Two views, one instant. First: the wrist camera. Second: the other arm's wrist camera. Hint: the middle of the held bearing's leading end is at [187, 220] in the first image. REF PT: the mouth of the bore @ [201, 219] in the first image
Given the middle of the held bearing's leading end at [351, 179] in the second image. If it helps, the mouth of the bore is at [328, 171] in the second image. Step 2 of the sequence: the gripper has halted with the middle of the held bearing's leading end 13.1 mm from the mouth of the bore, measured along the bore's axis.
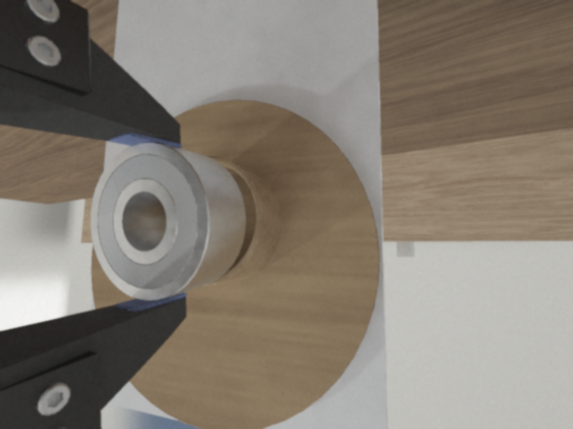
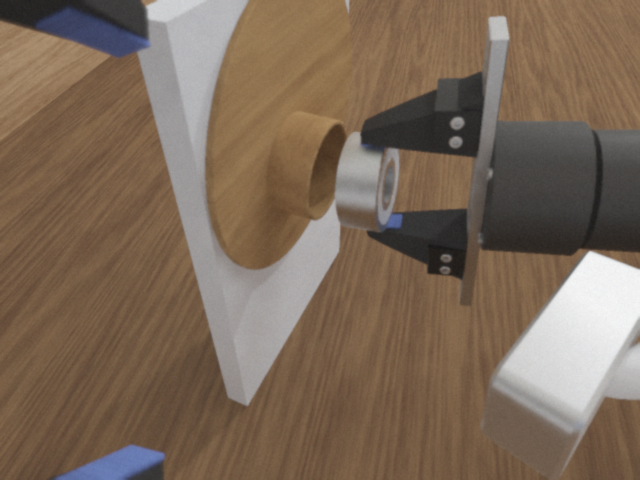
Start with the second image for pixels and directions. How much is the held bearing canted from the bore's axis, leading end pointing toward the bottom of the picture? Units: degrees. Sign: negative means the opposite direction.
8
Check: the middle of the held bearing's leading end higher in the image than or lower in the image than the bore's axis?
Lower
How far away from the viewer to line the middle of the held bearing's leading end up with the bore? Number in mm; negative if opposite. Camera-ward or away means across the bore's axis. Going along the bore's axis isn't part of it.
4.0
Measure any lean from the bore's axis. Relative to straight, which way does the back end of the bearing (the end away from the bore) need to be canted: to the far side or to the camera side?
Far side
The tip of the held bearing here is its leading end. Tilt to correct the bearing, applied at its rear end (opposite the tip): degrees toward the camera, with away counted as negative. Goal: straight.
-2°
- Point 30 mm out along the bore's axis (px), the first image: [139, 208]
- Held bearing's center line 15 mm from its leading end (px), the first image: [152, 221]
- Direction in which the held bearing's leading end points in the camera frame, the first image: [0.39, 0.00, 0.92]
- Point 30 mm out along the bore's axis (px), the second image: [388, 187]
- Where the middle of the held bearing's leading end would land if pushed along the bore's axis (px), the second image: [325, 173]
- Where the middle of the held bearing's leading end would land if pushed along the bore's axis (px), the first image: [210, 223]
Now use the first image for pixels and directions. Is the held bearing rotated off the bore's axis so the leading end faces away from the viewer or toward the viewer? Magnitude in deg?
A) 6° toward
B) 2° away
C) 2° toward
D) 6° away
C
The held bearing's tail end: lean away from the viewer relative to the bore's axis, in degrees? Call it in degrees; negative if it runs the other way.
2
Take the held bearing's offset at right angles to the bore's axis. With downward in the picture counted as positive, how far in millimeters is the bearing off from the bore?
+1.1 mm
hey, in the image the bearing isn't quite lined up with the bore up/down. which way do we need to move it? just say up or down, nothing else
up
